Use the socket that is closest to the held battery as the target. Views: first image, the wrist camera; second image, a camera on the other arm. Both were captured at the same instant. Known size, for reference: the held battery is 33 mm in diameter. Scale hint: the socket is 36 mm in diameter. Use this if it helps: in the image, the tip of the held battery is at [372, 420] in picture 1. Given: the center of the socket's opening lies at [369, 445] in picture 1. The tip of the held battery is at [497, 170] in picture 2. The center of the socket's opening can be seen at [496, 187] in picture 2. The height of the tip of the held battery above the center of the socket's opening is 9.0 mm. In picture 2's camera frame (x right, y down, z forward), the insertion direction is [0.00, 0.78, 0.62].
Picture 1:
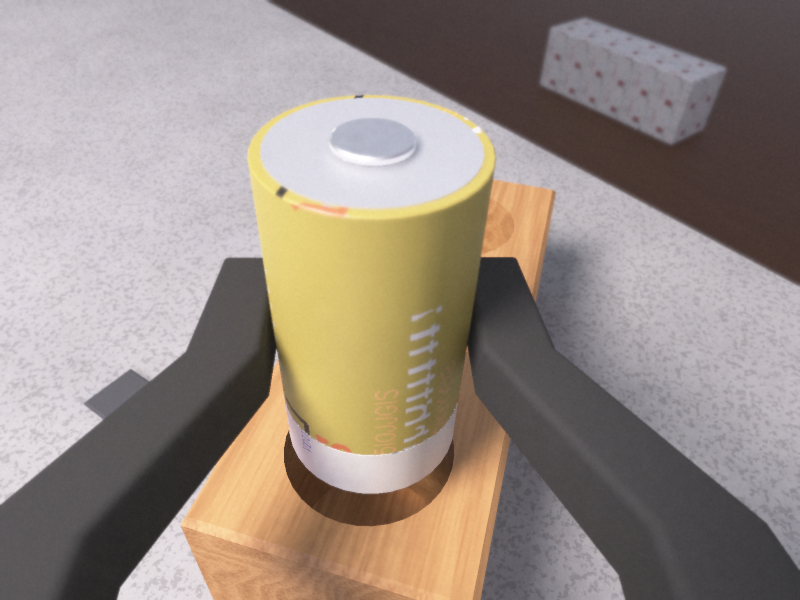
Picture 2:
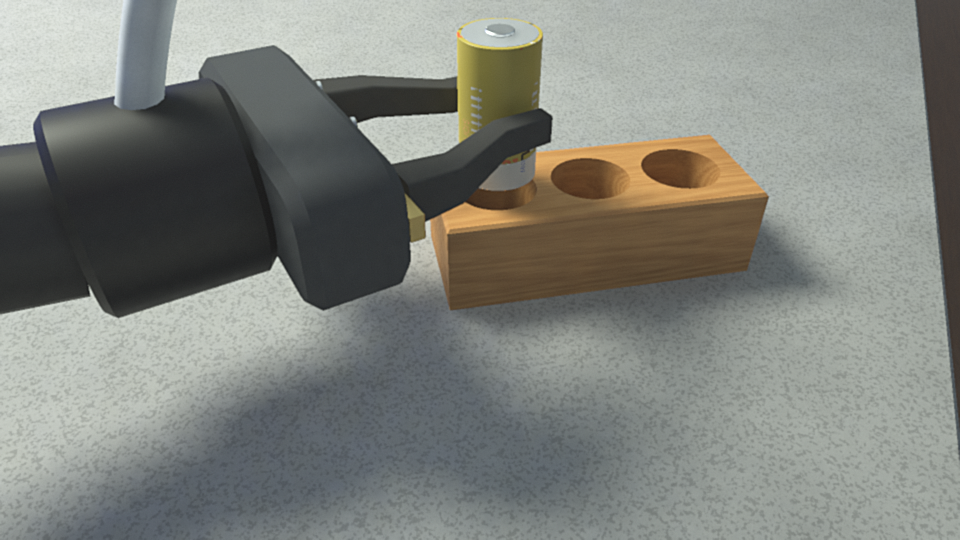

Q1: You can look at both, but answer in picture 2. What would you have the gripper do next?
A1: It's lined up and straight, so guide it straight in.
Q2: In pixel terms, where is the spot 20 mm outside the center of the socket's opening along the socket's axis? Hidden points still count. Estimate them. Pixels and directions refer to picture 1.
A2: [369, 385]
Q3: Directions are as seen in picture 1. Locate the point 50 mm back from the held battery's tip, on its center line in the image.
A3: [372, 214]
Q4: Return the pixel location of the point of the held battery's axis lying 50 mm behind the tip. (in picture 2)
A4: [499, 60]
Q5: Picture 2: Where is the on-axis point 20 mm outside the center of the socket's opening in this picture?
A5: [497, 147]
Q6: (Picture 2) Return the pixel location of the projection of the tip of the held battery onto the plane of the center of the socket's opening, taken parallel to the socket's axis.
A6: [496, 188]
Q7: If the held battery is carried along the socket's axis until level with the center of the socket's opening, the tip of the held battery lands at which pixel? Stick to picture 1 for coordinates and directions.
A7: [372, 445]
